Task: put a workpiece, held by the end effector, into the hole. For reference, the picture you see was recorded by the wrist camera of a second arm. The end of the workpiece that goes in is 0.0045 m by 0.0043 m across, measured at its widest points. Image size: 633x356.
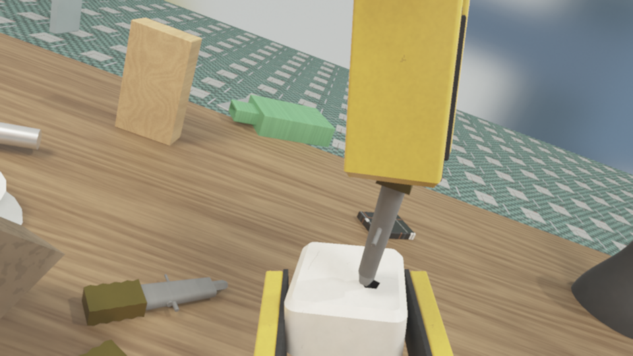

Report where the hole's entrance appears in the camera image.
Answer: [370, 283]

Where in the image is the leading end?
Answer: [364, 281]

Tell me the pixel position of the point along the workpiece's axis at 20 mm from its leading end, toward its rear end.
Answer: [381, 227]

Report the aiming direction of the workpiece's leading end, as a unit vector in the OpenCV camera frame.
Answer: [-0.14, 0.79, 0.59]

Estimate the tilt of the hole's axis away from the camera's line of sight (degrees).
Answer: 56.3

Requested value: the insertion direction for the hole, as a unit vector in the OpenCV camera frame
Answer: [-0.02, 0.94, 0.35]

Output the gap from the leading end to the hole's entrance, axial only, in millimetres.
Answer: 0.6

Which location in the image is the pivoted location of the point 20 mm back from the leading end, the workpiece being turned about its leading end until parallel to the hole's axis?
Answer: [369, 214]

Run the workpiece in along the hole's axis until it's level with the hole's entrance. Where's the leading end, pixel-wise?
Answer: [364, 283]

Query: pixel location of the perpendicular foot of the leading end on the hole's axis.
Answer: [370, 281]

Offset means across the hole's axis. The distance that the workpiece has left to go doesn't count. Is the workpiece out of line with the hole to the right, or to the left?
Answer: left

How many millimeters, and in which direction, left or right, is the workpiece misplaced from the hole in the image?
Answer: 1.7 mm, left

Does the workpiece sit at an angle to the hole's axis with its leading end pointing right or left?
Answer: left

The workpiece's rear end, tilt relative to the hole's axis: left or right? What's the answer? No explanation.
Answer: right

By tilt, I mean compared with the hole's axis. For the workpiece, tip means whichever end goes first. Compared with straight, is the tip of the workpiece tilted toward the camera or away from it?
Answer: The tip is tilted 15.0° away from the camera.

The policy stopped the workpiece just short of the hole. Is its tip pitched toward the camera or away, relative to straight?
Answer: Its tip is pitched away from the camera.

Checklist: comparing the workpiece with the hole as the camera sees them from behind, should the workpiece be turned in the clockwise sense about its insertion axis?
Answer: No

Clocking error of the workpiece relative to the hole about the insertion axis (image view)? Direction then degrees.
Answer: CW 12.1 deg

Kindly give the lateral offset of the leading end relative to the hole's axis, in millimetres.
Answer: 1.8
